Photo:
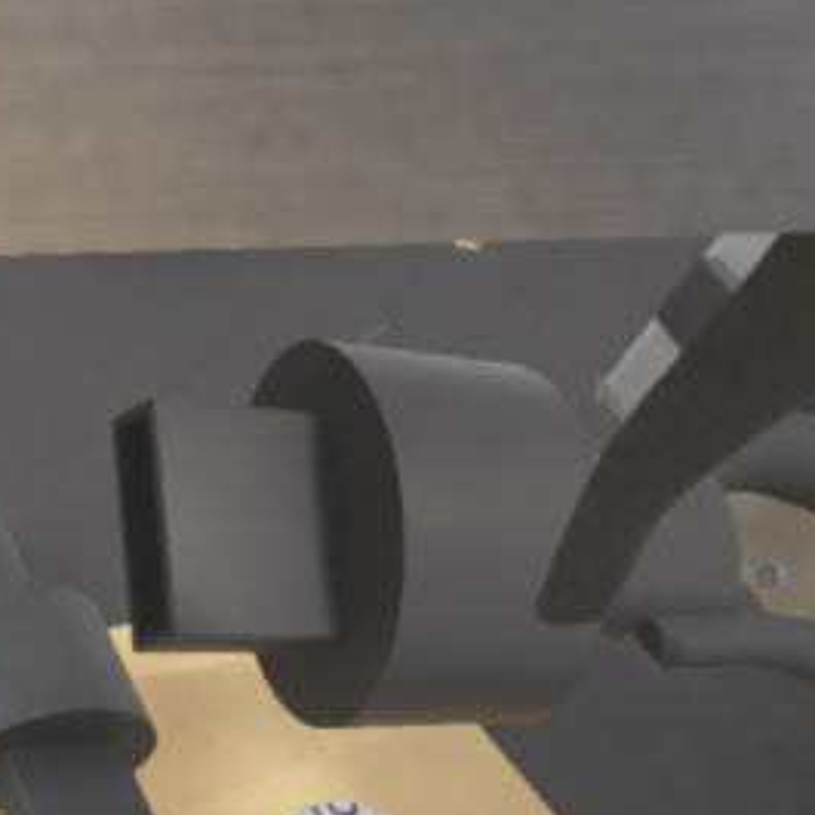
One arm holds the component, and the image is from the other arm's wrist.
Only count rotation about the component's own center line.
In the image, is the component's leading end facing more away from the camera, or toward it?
toward
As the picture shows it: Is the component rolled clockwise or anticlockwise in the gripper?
clockwise
